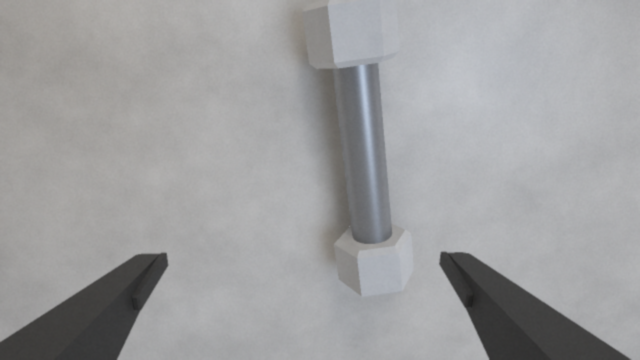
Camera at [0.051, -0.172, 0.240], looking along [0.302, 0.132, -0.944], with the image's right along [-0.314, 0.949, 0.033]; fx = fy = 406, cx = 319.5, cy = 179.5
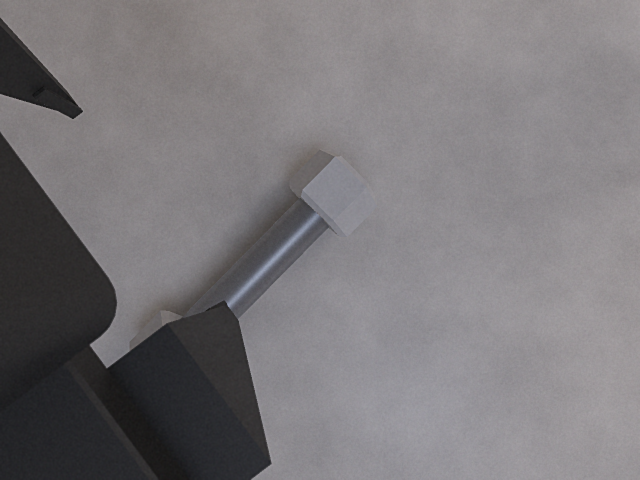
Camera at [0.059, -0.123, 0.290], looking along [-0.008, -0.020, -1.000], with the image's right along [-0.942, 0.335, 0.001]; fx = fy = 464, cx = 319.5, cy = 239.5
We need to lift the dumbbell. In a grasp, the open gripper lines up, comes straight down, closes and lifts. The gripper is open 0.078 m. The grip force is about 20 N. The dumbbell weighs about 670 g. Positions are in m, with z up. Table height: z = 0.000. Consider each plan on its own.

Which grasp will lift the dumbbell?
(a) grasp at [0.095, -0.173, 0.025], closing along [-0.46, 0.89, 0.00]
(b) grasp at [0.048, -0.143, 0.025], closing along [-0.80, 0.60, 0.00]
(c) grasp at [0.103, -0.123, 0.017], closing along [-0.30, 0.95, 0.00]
(c)

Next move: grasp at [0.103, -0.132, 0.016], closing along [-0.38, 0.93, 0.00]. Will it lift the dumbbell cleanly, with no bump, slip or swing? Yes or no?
Yes

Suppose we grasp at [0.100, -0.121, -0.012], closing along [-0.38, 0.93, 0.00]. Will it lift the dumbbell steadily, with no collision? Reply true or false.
false

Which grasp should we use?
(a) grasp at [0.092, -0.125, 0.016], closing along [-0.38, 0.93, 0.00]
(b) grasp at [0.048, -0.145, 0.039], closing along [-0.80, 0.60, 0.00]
(a)
